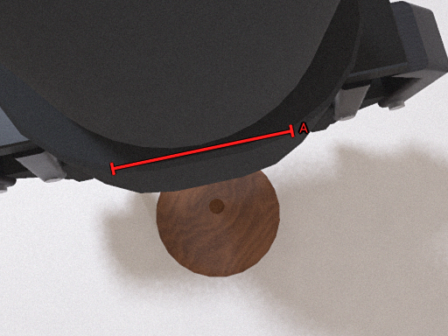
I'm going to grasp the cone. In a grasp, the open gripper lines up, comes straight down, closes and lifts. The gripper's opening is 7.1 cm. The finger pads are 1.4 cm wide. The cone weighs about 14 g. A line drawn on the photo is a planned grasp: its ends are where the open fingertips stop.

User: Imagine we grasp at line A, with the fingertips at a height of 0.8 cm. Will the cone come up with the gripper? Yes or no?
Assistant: No
